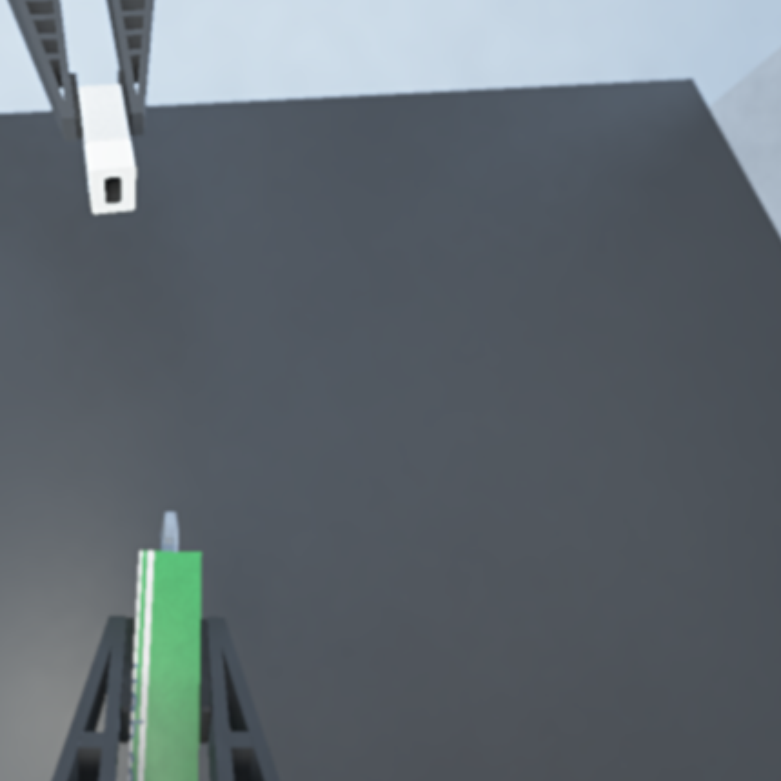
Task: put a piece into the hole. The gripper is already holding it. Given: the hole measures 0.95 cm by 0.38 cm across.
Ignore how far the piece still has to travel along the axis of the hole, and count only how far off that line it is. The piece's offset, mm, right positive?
1 mm
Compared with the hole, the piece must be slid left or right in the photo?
Left
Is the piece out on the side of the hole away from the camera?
Yes
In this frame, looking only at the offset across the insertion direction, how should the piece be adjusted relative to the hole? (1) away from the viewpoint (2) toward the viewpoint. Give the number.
2
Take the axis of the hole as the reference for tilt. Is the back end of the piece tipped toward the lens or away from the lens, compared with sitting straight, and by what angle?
Away from the lens, 6°
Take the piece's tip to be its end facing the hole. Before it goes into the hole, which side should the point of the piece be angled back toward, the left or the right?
It should be angled back toward the left.
